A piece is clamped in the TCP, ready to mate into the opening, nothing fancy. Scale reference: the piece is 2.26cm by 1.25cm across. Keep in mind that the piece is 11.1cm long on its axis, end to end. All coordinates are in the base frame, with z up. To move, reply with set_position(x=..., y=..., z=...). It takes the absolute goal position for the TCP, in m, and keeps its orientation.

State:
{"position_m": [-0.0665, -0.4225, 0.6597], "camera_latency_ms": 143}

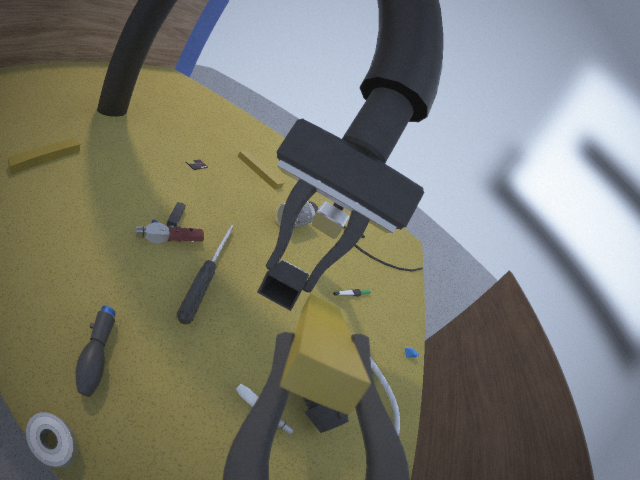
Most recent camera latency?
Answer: 143 ms
